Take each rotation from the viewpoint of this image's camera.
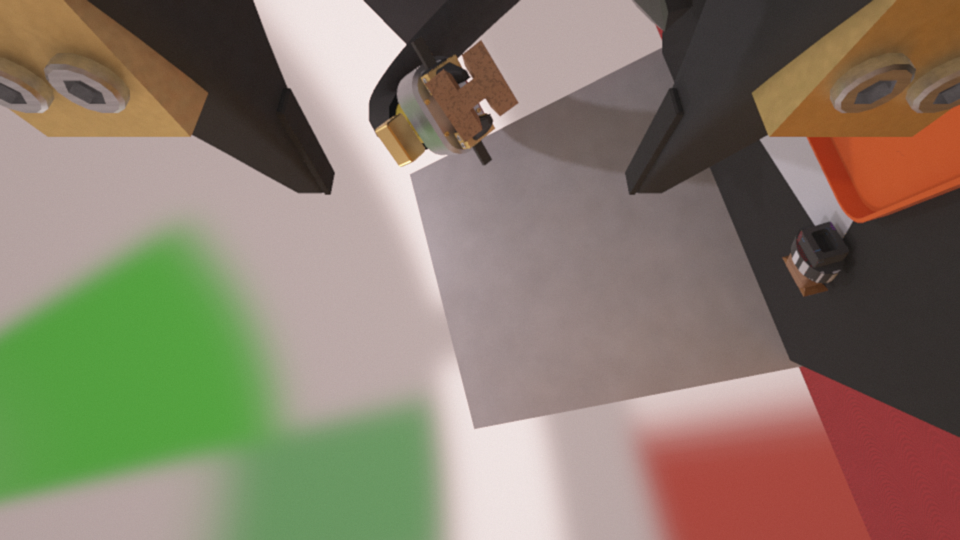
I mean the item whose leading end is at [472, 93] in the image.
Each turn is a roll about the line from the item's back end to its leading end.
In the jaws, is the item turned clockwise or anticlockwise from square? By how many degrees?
anticlockwise, 4°
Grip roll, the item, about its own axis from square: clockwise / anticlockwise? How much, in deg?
anticlockwise, 4°
